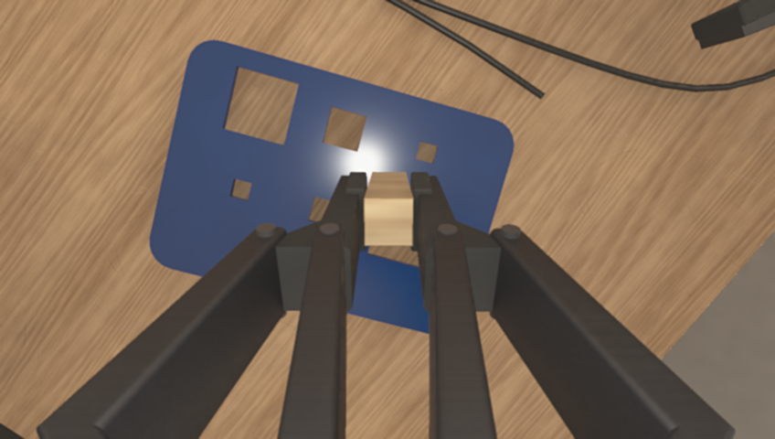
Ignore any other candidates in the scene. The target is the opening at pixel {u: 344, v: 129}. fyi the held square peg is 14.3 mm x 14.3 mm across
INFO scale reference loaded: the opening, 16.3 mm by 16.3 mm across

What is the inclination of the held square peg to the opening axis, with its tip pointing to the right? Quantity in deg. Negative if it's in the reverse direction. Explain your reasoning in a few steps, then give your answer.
Tip at (388, 188)
50 mm back along its center line: (388, 215)
If it were straight, that would be at (392, 198)
The difference has a component of 4.0 px to the left
At about 3.17 px/mm, that's 4.0 / 3.17 = 1.3 mm
Its back end leans asin(1.3 / 50) = 1° that way, so its tip points to the right
Final answer: 1

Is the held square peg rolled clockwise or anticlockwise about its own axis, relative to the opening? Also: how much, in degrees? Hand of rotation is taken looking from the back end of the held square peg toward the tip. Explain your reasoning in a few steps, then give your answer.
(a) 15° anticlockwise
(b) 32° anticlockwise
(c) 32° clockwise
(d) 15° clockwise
Across its tip, its midline runs from (372, 188) to (405, 188)
Matched to the opening, that would run from (372, 183) to (404, 192)
So it's rolled about 15° anticlockwise
Final answer: a

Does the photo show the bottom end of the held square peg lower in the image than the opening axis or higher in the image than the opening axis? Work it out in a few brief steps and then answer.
Tip at (388, 188), opening at (344, 129)
Gap along the axis ≈ 10.4 mm
Pushed straight in, it lands at (388, 186)
Its miss has a component of 57.3 px toward the bottom of the picture
Scale that way ≈ 2.24 px/mm
Offset = 57.3 / 2.24 = 25.6 mm
Final answer: lower

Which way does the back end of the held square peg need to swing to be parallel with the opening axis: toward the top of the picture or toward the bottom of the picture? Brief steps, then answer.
Tip at (388, 188)
50 mm back along its center line: (388, 215)
If it were straight, that would be at (392, 198)
The difference has a component of 17.4 px toward the bottom of the picture
At about 3.15 px/mm, that's 17.4 / 3.15 = 5.5 mm
Its back end leans asin(5.5 / 50) = 6° that way, so its tip points toward the top of the picture
Final answer: up

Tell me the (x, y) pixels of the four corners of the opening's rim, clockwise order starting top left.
(331, 106), (367, 116), (357, 152), (322, 142)

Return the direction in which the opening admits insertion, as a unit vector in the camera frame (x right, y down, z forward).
[-0.03, -0.12, 0.99]

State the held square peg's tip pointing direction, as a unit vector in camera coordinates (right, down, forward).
[0.00, -0.23, 0.97]

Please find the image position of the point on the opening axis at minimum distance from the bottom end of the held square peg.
(342, 127)
